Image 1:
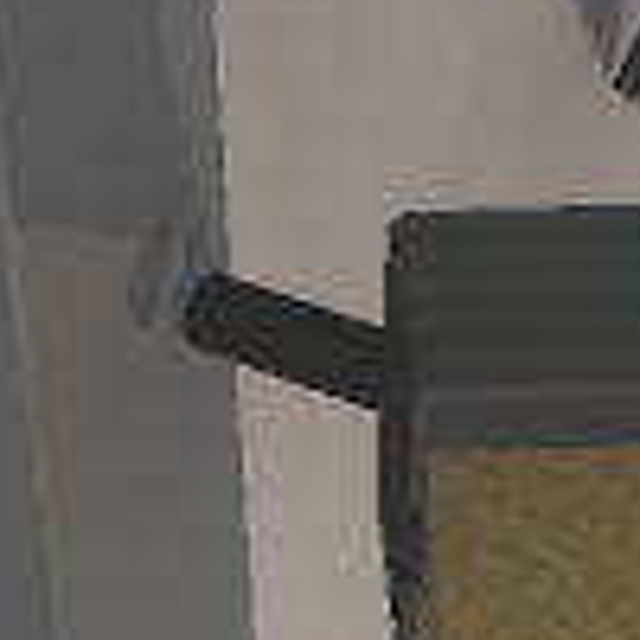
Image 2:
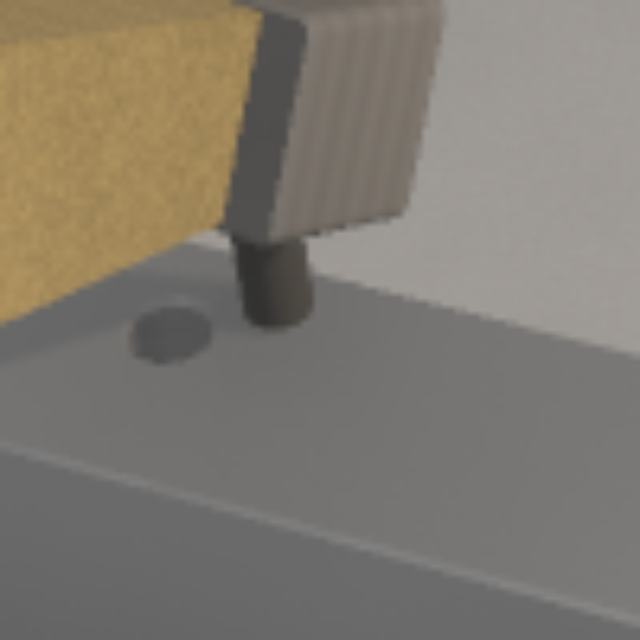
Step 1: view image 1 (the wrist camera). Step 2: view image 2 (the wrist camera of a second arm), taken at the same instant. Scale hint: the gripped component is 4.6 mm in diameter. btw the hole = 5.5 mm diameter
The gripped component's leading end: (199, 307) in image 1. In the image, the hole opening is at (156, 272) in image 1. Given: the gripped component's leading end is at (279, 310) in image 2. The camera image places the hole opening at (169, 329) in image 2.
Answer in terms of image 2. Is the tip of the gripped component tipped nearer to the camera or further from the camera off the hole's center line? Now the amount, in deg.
0 degrees
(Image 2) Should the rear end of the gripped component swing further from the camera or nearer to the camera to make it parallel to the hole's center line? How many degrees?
0 degrees
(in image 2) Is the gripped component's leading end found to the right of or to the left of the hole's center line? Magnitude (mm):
Right, 7 mm
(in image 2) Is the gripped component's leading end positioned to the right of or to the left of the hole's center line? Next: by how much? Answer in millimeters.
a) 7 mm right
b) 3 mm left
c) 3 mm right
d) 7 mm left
a
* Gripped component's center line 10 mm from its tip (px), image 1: (355, 361)
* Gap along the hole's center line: 0 mm
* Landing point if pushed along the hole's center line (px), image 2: (280, 312)
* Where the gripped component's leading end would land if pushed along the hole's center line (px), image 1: (196, 306)
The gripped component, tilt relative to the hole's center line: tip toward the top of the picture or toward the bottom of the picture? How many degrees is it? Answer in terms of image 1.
0 degrees
